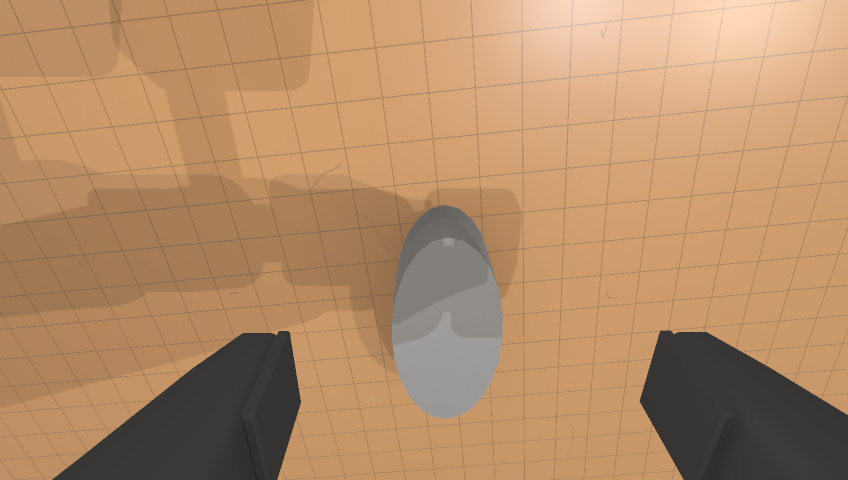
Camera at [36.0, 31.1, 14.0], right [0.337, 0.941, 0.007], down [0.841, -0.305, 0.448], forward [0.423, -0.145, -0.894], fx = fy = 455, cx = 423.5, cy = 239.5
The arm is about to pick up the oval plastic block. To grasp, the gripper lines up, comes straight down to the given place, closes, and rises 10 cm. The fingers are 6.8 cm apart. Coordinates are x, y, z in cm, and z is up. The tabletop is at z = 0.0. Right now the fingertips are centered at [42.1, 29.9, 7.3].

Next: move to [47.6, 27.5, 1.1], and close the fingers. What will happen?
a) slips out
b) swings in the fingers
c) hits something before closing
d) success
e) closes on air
d
